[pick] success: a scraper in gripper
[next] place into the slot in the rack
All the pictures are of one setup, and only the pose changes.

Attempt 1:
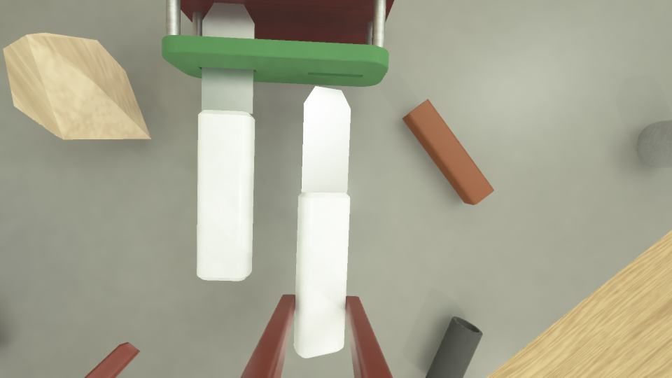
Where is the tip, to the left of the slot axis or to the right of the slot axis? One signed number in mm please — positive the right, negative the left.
-2.7
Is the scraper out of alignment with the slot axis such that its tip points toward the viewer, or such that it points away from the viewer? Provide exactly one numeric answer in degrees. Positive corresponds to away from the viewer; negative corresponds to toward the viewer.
0
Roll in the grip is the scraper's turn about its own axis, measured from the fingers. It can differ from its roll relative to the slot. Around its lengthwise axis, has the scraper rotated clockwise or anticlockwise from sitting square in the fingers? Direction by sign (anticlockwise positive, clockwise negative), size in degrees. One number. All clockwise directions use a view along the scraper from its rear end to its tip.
-21
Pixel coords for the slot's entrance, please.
[335, 74]

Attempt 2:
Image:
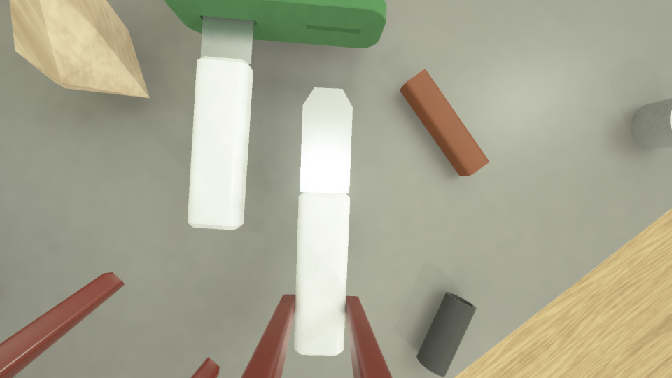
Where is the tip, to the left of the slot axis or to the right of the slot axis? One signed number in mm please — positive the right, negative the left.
-0.5
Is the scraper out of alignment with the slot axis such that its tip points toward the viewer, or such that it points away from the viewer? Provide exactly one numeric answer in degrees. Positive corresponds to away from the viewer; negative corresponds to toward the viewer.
-2
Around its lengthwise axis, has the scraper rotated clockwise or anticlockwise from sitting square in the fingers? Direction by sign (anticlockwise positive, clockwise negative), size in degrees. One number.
0
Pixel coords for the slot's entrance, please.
[333, 29]

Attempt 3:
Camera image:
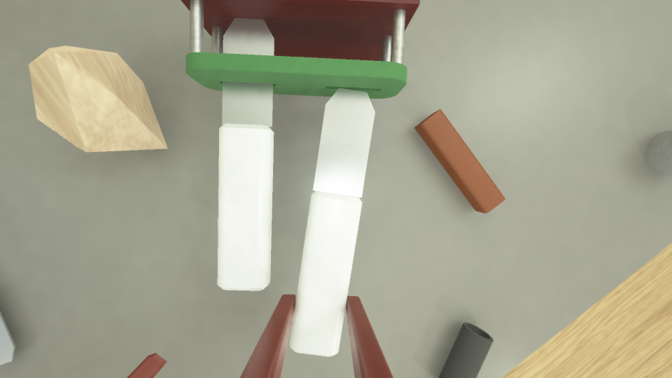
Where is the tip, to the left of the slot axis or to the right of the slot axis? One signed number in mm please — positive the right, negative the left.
0.0
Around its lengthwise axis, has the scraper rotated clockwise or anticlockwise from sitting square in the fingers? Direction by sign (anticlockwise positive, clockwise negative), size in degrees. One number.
0
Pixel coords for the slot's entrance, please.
[353, 88]

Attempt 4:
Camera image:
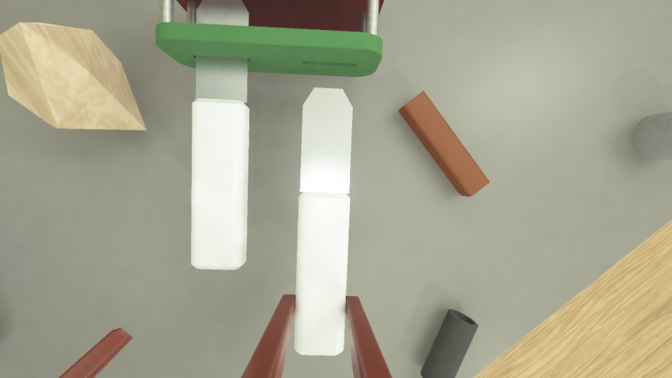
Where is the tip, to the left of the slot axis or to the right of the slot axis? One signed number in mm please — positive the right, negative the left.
0.0
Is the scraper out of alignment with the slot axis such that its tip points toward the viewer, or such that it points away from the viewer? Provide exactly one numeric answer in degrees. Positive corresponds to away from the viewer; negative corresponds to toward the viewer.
0
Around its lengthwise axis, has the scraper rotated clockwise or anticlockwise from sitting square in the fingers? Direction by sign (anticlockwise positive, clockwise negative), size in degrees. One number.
0
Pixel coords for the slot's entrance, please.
[329, 63]

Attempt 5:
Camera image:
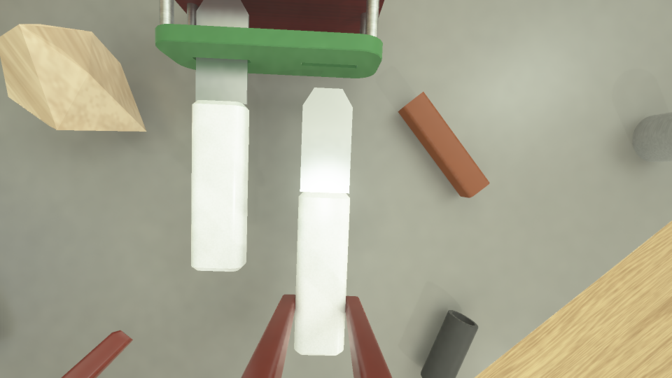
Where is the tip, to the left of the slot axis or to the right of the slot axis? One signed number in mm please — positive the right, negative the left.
0.0
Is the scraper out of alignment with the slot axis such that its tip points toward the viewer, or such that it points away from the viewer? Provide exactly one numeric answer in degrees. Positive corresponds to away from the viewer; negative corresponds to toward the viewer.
0
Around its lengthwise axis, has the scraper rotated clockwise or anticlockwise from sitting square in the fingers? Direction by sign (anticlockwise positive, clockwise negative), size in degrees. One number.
0
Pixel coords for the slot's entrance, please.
[329, 65]

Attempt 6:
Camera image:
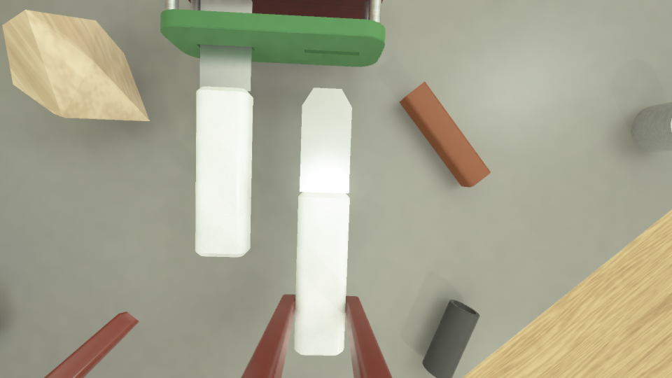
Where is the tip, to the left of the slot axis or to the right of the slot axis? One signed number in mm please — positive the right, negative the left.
-1.5
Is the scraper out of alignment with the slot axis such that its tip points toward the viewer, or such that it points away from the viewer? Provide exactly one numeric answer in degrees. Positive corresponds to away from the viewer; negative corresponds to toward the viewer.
0
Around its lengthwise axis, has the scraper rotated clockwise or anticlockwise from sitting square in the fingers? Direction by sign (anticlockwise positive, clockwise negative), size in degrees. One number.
0
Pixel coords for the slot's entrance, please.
[332, 52]

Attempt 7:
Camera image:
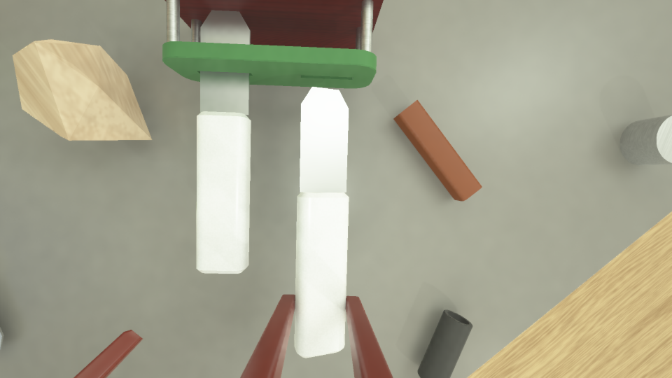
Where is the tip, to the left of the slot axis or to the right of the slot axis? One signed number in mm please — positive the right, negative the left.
-0.3
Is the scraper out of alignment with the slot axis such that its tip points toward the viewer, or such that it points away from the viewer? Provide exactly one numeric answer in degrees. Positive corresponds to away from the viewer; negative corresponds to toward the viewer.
0
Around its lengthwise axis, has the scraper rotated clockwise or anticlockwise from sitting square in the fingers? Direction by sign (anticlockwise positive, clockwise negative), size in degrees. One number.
-18
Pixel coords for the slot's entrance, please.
[326, 77]

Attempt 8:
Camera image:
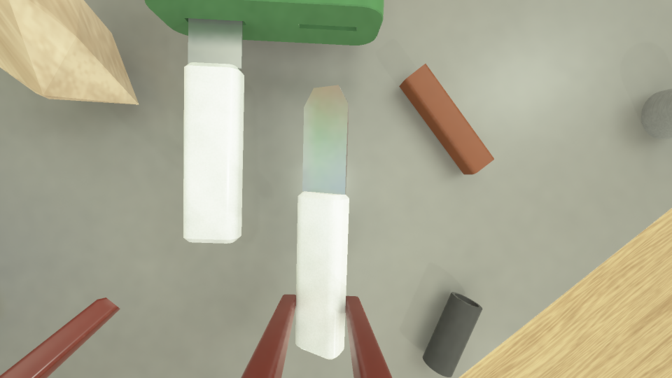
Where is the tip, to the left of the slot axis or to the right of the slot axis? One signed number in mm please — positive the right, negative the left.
0.1
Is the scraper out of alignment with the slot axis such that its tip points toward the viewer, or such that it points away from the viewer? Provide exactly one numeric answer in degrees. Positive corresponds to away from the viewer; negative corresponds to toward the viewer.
-2
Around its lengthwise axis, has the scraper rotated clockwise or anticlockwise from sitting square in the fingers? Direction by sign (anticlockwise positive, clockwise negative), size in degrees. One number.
30
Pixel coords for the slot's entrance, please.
[327, 27]
